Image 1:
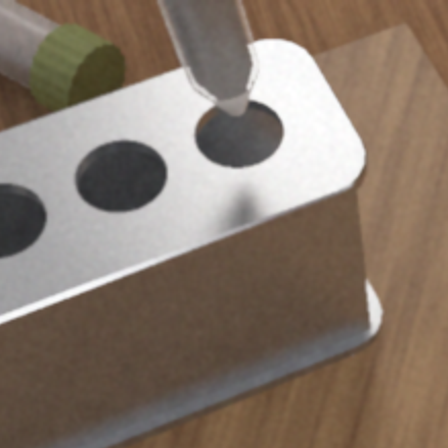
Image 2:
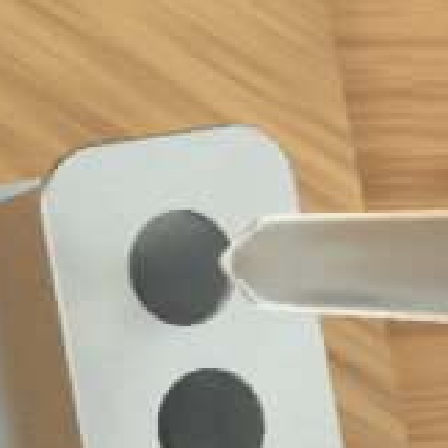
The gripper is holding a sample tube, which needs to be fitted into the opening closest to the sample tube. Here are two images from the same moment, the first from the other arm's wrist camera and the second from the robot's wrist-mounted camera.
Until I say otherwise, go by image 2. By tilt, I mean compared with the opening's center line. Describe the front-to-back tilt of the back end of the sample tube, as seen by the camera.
Leaning away from the camera
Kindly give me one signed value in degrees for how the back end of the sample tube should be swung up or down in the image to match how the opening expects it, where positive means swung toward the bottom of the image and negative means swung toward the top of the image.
-6°
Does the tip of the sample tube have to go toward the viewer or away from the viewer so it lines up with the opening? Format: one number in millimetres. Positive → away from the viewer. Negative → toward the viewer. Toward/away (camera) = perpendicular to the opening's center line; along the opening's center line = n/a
-2.3
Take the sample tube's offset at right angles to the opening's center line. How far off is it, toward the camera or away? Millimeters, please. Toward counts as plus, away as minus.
-2.3 mm
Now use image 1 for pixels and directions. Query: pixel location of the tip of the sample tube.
[236, 108]
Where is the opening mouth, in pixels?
[239, 132]
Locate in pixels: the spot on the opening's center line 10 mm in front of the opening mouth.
[229, 85]
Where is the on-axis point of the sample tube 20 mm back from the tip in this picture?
[205, 18]
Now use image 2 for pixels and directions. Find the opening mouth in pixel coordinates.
[183, 267]
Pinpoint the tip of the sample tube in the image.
[230, 261]
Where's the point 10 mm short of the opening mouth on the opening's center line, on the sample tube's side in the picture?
[219, 260]
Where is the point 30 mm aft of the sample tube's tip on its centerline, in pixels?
[388, 264]
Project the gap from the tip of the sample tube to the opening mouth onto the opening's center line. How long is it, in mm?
7.7 mm
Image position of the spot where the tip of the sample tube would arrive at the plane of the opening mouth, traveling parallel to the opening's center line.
[202, 267]
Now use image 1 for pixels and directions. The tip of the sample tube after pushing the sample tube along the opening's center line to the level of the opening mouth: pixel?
[243, 144]
